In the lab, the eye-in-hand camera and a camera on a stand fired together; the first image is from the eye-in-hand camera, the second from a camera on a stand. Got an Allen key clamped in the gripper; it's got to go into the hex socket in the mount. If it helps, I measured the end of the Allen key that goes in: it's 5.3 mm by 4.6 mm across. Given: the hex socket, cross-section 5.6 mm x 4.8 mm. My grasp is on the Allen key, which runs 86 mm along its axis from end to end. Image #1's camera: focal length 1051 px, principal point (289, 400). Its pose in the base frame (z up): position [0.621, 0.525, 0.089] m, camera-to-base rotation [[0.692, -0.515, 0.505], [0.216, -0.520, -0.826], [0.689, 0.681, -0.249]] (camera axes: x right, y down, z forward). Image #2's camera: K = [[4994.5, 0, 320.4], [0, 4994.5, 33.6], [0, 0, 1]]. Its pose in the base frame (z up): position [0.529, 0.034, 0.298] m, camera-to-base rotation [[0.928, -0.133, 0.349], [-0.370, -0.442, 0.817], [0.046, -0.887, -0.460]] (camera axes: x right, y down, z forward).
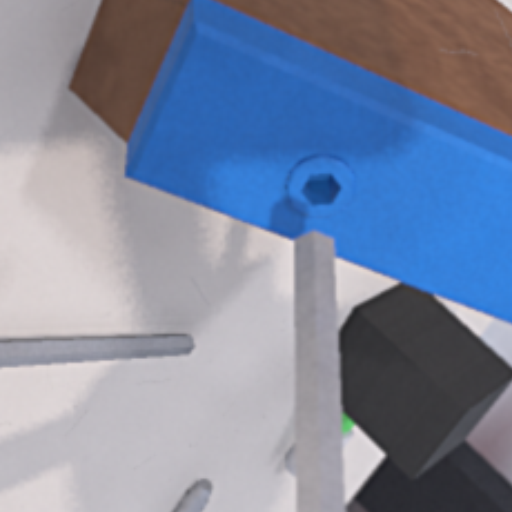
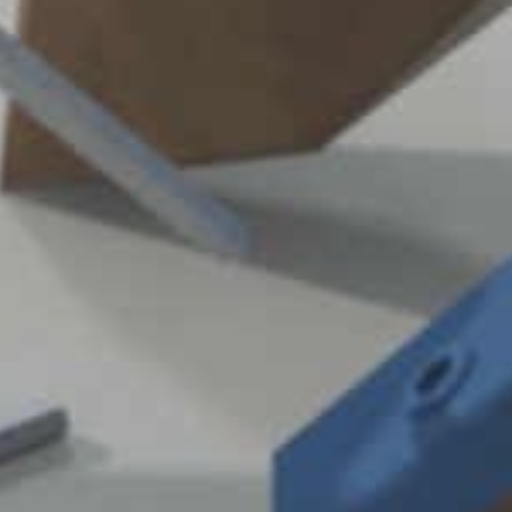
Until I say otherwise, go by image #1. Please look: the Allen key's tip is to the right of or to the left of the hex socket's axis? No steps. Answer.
Left
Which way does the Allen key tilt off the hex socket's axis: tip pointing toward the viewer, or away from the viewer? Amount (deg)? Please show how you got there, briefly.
Tip at (313, 245)
30 mm back along its center line: (319, 463)
If it were straight, that would be at (338, 431)
The difference has a component of 31.2 px away from the viewer
At about 7.29 px/mm, that's 31.2 / 7.29 = 4.3 mm
Its rear end leans asin(4.3 / 30) = 8° that way, so its tip points toward the viewer
Answer: Toward, 8°
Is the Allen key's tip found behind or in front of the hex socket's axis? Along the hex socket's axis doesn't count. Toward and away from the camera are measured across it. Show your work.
Image #1: tip at (313, 245), hex socket at (321, 189)
Image #2: tip at (233, 245), hex socket at (433, 376)
Let g be the gap along the axis, d the offset away from image #1's camera, and s the offset to the right in image #1
s ≈ -1.9 mm
In image #1 it looks 6.1 mm out along the axis: 0.54 g + 0.84 d + 0.01 s = 6.1
In image #2 it looks 23.5 mm out along the axis: 0.92 g - 0.39 d + 0.09 s = 23.5
Solving: g = 22.6 mm, d = -7.3 mm
Answer: In front
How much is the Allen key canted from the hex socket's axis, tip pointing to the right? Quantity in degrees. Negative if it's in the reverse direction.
4
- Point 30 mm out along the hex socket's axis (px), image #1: (343, 332)
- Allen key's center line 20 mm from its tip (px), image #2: (95, 134)
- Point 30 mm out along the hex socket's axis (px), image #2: (224, 189)
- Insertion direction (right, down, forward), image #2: [0.69, 0.64, 0.34]
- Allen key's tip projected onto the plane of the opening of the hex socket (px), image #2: (390, 384)
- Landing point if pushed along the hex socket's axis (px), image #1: (300, 144)
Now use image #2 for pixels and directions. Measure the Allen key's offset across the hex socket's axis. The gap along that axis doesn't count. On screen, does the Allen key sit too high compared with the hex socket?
No
